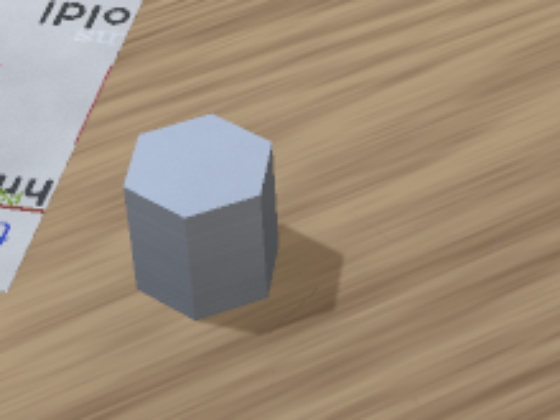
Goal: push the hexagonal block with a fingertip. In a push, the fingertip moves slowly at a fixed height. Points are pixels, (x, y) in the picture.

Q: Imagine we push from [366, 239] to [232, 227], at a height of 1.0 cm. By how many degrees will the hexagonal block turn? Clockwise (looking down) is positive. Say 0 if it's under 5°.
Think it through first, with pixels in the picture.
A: In the picture, it goes mostly left.
The center of mass is at [203, 216]. Projected to the push's height, it's at [206, 242].
The push's line passes above the center of mass.
Pushing left, above the center of mass, turns it counterclockwise.
Answer: -29
